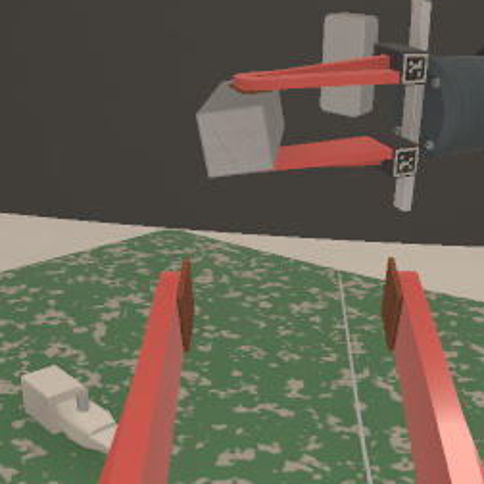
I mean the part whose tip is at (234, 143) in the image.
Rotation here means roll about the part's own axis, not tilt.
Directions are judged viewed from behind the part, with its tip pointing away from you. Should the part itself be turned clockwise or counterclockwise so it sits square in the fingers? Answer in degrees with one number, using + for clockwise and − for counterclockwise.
-11.1
